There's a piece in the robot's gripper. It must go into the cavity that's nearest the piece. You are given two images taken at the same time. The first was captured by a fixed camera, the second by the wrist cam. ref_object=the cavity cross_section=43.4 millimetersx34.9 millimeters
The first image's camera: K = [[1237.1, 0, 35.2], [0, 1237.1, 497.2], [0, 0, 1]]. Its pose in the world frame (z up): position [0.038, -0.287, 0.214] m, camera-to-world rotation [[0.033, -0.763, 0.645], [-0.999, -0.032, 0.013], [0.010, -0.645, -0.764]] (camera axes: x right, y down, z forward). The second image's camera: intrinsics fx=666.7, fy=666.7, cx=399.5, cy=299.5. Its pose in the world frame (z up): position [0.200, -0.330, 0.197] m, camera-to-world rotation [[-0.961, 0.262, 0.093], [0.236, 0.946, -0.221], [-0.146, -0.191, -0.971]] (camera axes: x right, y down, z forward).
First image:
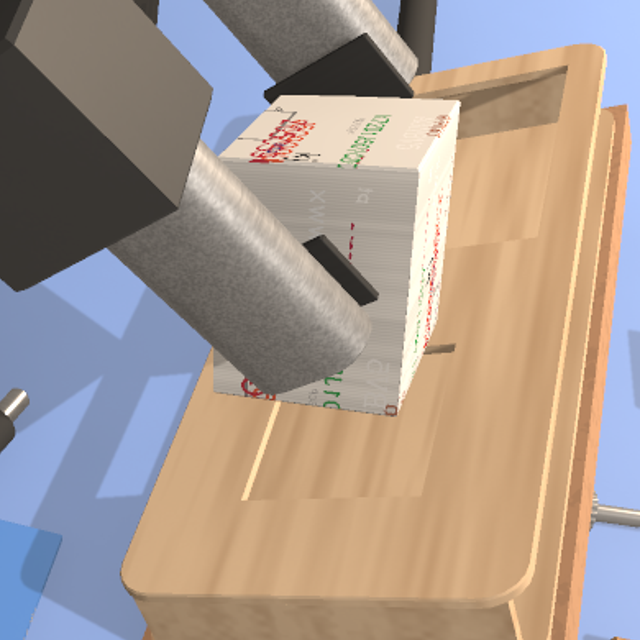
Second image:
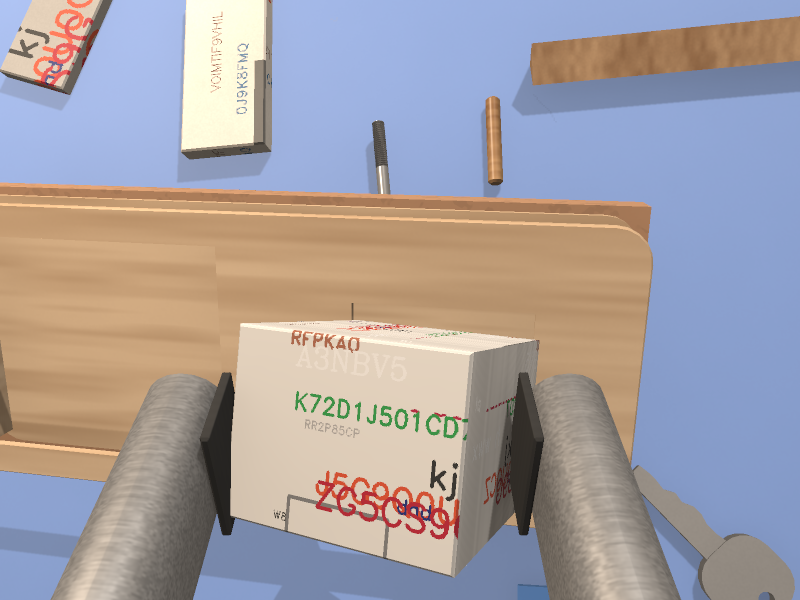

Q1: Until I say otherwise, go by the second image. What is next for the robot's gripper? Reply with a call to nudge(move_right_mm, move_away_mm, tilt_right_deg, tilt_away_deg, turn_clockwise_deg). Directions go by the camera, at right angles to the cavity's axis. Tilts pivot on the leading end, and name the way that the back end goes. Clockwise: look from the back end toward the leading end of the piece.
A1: nudge(-1.5, 1.0, 18, 10, 0)
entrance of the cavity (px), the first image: [350, 420]
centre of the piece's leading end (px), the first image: [329, 357]
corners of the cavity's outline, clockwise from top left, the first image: [291, 358], [455, 343], [421, 495], [241, 500]
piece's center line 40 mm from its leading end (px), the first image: [341, 147]
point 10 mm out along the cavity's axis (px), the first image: [338, 382]
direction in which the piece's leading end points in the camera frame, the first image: [0.07, 0.85, 0.52]
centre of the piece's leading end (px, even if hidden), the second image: [437, 405]
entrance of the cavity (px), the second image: [439, 377]
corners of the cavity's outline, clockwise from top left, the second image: [351, 302], [535, 313], [526, 451], [351, 436]
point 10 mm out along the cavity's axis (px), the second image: [434, 393]
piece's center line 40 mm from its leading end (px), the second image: [348, 437]
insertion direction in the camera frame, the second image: [0.17, -0.24, 0.96]
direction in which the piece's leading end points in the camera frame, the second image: [0.41, 0.01, 0.91]
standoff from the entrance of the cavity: 17.9 mm
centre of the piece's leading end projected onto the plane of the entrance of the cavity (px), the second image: [446, 375]
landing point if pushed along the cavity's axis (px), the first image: [351, 426]
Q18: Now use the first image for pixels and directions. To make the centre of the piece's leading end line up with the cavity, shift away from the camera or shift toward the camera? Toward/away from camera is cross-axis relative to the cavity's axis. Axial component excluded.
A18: away
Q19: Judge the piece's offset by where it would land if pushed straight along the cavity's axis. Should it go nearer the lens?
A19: No
